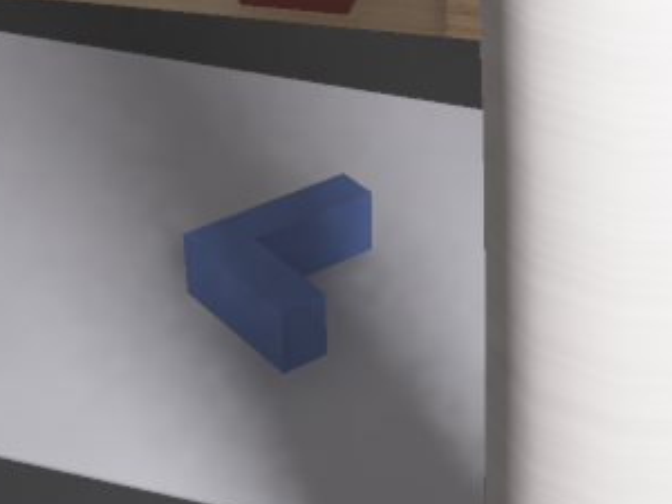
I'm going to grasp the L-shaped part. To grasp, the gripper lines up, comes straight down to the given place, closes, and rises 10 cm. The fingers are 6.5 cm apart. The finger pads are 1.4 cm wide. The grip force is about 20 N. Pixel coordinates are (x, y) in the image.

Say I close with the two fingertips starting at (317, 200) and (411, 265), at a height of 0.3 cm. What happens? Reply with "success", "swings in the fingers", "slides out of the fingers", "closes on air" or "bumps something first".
success
